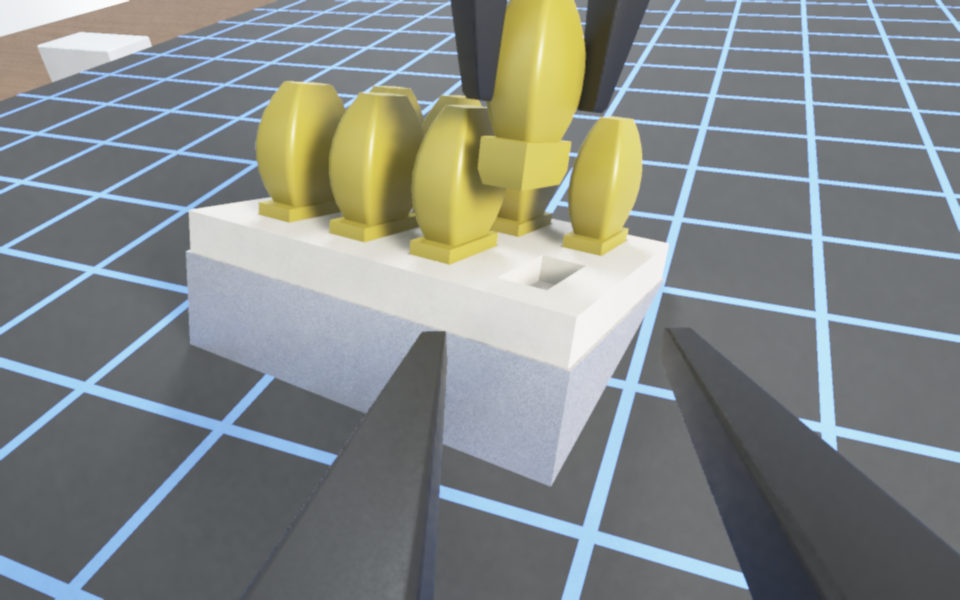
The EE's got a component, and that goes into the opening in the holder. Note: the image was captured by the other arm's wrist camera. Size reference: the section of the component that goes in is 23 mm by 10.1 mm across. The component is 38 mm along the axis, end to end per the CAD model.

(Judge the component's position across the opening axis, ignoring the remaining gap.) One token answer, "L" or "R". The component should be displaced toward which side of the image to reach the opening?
R

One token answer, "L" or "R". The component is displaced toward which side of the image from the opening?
L

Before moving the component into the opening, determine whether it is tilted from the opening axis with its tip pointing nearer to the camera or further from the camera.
nearer

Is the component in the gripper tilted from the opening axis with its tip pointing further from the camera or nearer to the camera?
nearer

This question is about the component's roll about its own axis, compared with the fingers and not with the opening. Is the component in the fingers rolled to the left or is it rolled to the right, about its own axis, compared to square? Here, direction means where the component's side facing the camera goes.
right

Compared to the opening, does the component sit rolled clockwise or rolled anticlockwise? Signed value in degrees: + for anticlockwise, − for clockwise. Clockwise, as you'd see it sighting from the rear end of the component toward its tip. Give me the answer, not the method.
-1

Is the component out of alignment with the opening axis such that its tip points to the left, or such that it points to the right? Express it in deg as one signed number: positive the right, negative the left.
0

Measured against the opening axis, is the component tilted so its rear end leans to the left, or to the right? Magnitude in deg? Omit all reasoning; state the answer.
0 deg

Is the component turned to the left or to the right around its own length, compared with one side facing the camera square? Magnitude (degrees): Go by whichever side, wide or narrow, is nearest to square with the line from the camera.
left, 24 deg

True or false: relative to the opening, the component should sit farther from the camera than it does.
False

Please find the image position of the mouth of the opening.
(544, 271)

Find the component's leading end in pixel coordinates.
(522, 184)

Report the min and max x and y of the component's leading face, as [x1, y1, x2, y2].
[482, 178, 559, 191]

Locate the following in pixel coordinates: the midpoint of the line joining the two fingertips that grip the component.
(537, 106)

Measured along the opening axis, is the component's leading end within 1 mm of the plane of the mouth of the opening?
no

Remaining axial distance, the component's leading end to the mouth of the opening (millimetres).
17.8 mm

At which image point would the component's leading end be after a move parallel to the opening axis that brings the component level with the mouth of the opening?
(512, 263)

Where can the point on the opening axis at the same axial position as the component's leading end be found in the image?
(556, 190)
